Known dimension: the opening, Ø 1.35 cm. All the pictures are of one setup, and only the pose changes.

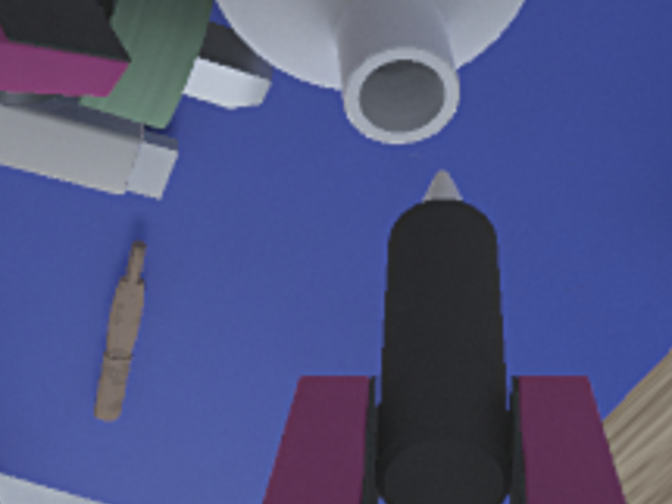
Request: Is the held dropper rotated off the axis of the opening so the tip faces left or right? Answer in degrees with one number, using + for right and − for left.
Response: +6
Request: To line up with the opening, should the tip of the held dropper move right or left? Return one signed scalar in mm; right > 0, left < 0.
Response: -4
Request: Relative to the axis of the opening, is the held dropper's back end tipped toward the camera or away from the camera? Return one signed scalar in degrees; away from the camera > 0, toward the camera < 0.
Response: -8
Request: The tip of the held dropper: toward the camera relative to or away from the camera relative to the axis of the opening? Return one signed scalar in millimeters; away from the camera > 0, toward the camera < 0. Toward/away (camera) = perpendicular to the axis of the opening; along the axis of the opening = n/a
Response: +3
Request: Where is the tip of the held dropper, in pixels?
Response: [442, 176]
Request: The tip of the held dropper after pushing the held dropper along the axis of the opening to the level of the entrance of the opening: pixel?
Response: [428, 109]

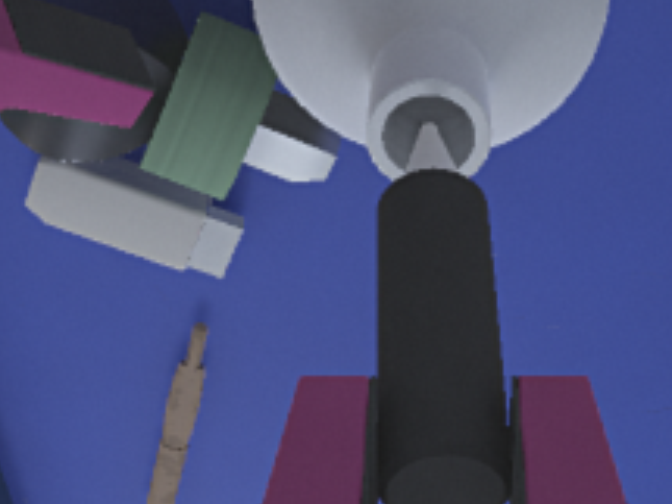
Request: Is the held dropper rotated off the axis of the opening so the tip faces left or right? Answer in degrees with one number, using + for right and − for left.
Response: -2
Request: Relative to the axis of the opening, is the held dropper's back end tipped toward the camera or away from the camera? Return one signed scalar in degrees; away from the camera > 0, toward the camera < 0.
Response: +9
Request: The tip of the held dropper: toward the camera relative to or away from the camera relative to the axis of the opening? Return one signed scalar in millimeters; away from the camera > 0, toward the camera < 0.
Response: -2
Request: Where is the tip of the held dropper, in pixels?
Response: [428, 128]
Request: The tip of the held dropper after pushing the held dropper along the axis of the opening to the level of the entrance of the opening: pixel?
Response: [428, 125]

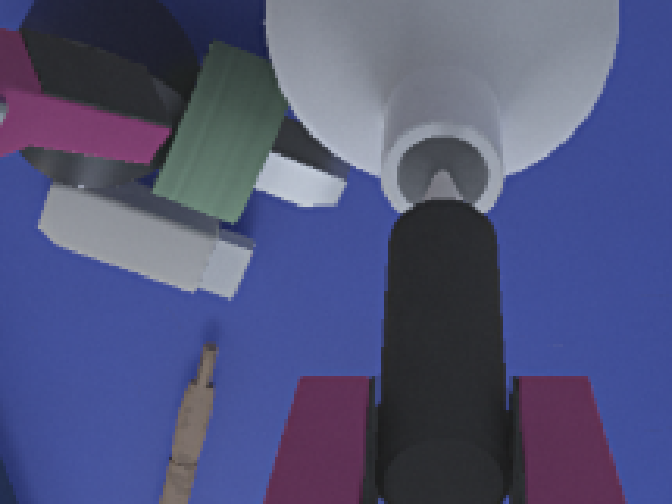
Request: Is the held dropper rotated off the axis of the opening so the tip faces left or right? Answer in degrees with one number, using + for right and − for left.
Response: 0
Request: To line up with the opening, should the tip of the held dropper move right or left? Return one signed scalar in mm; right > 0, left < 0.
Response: 0
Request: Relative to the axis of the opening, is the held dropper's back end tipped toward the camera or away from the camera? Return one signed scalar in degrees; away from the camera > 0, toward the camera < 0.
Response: 0
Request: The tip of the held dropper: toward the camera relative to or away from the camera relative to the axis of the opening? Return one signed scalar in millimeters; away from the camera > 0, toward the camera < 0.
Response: 0
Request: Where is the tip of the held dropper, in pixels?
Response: [442, 176]
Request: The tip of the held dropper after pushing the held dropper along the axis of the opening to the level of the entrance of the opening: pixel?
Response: [442, 176]

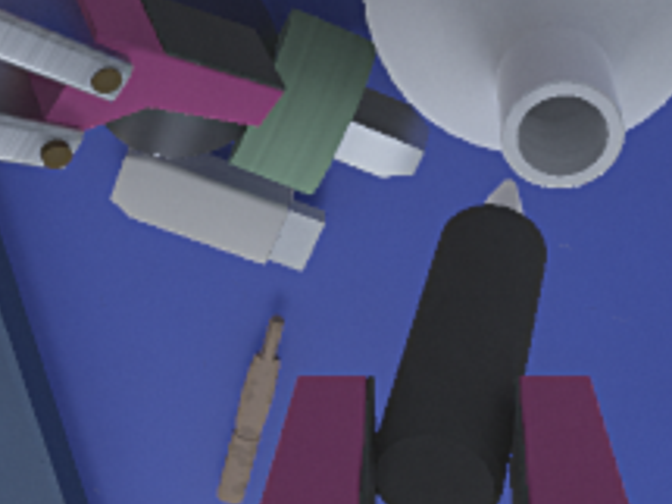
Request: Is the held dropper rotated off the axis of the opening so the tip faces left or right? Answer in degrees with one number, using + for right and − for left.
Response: +9
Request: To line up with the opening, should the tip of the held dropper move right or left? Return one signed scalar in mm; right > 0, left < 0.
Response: +9
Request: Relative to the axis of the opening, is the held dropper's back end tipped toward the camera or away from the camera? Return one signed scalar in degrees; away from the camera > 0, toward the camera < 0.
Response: -3
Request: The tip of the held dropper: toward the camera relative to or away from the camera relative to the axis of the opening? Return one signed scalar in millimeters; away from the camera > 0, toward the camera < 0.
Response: +4
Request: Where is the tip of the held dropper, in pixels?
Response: [509, 185]
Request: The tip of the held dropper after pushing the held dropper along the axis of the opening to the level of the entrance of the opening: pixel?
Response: [507, 168]

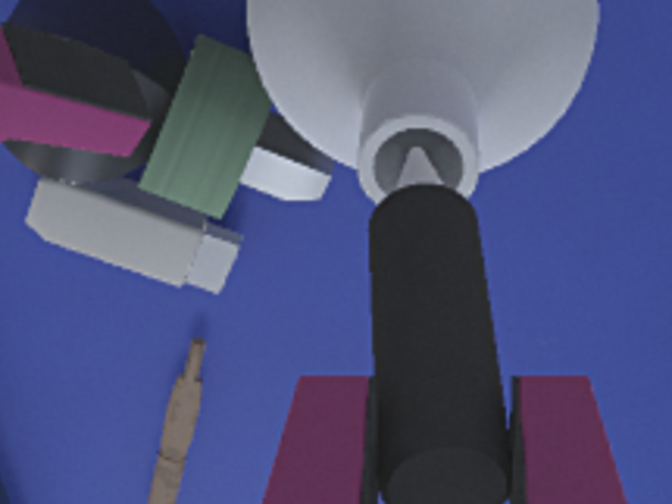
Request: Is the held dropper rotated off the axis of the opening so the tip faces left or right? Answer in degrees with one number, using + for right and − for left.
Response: -4
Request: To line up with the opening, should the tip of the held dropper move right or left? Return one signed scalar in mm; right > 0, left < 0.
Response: 0
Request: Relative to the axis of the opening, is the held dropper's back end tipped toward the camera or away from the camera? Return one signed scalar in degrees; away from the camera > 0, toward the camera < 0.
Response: +4
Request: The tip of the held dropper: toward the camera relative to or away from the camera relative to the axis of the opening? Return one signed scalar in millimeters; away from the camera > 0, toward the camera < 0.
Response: -4
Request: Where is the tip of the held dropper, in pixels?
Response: [416, 153]
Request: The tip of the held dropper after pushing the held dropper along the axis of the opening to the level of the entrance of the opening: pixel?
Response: [416, 143]

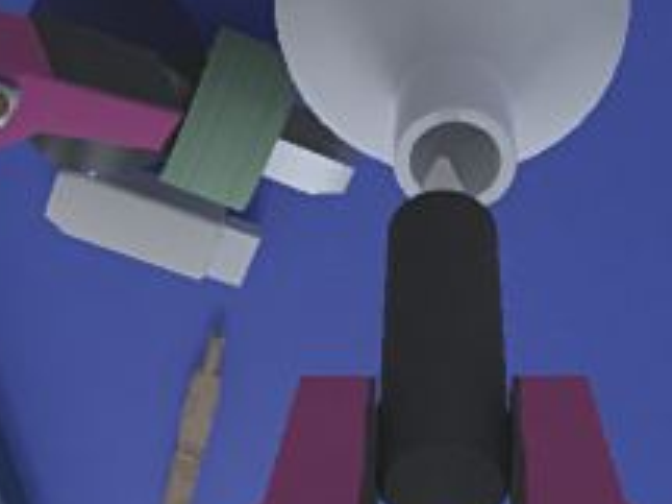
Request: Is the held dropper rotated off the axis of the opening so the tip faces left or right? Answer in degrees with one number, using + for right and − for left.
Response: 0
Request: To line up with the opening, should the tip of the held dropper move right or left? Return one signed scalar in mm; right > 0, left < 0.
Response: +2
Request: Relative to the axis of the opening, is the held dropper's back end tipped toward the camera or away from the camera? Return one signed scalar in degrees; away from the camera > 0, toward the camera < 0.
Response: +2
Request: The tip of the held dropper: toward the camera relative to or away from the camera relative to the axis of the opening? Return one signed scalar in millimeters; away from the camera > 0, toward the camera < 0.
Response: -1
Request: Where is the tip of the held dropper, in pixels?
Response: [442, 162]
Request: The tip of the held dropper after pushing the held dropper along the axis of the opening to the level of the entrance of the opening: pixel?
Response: [442, 158]

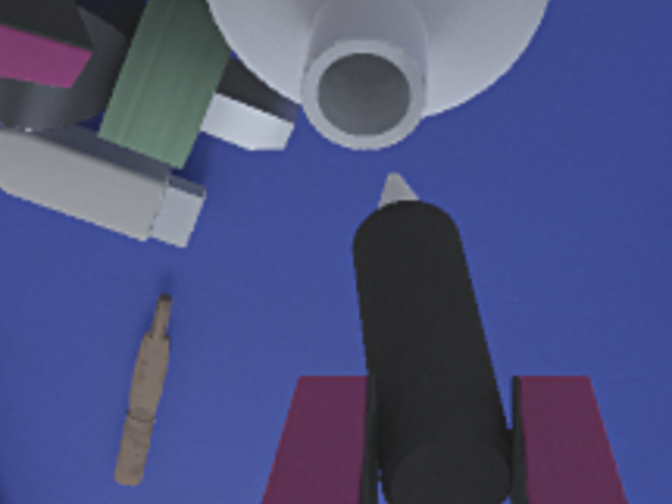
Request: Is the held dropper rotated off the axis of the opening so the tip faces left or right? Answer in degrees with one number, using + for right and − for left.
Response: -7
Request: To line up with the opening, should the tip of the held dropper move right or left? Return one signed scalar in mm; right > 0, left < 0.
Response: -5
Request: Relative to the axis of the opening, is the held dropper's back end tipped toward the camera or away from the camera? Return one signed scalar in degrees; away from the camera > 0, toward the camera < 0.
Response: -1
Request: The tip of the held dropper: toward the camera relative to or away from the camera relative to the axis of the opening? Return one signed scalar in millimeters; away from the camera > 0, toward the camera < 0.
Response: +11
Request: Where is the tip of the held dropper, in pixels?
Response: [394, 179]
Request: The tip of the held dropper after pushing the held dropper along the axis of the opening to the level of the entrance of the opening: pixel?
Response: [394, 167]

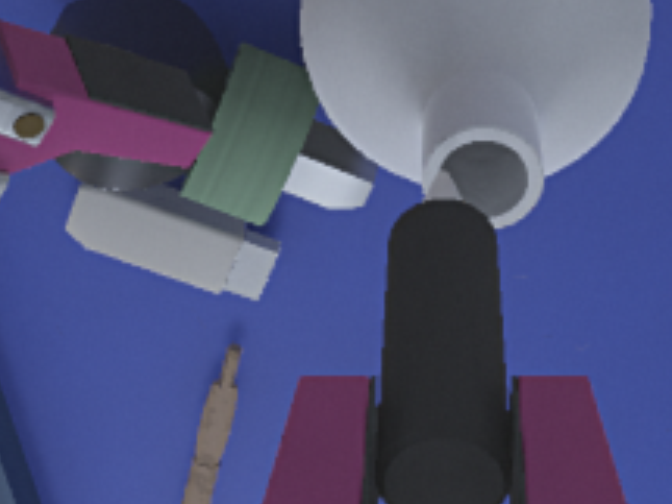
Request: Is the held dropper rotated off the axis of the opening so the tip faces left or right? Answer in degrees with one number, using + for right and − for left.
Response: 0
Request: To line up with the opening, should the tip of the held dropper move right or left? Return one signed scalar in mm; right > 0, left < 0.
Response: +6
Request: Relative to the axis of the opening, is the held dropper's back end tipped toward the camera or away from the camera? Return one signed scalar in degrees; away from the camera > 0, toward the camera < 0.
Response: 0
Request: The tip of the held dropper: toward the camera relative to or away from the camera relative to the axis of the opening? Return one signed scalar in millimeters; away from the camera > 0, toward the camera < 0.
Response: -2
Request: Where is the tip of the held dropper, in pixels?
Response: [442, 176]
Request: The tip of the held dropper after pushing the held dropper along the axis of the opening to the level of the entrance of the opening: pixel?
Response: [442, 169]
